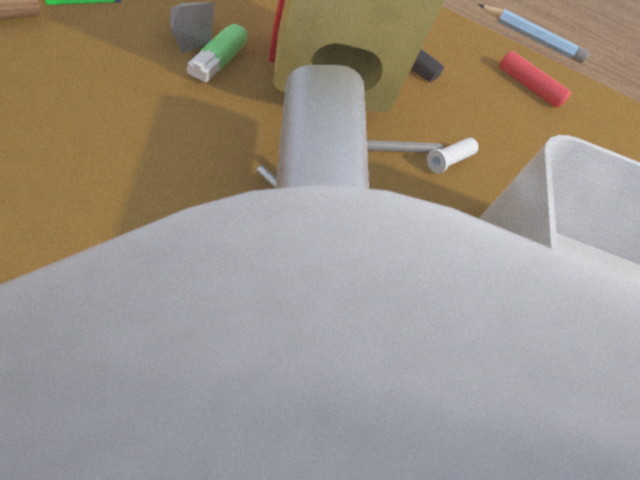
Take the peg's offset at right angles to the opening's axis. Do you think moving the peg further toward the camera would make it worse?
Yes

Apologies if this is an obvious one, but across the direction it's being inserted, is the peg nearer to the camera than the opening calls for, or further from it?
nearer

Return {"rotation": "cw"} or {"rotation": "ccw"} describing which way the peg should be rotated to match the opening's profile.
{"rotation": "cw"}

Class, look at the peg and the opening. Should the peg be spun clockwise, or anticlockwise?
clockwise

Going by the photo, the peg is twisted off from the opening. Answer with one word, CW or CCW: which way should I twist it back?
CW

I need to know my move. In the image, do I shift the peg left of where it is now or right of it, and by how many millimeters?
Right of it, 10.9 mm

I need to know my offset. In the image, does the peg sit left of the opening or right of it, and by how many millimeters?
Left of it, 10.9 mm
